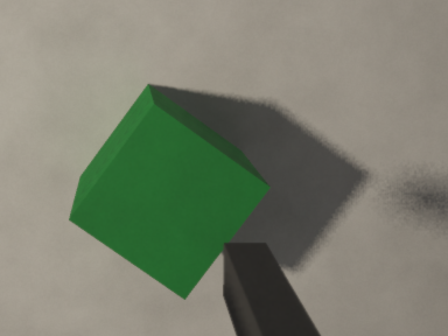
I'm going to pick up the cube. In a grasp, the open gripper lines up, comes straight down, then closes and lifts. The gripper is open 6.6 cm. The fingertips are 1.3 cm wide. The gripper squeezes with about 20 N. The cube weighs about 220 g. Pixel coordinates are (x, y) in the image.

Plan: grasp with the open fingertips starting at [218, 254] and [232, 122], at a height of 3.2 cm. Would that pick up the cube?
No.
